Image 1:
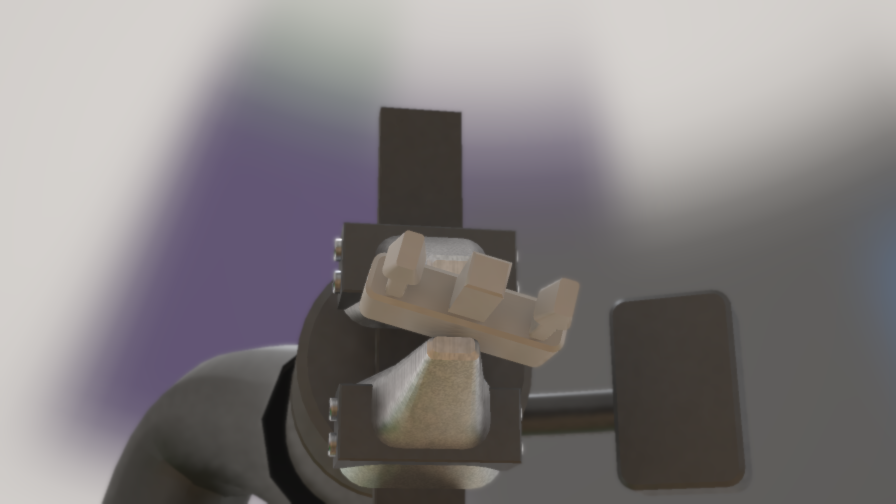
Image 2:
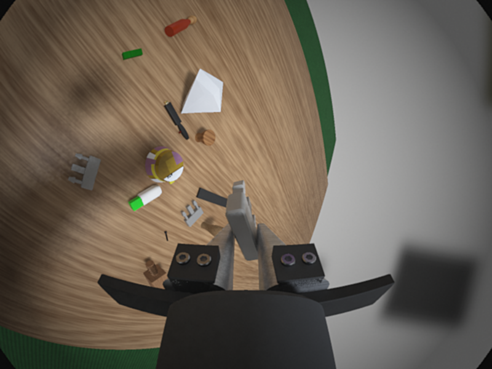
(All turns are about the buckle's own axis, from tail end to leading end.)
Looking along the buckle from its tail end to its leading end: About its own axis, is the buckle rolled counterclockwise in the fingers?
Yes
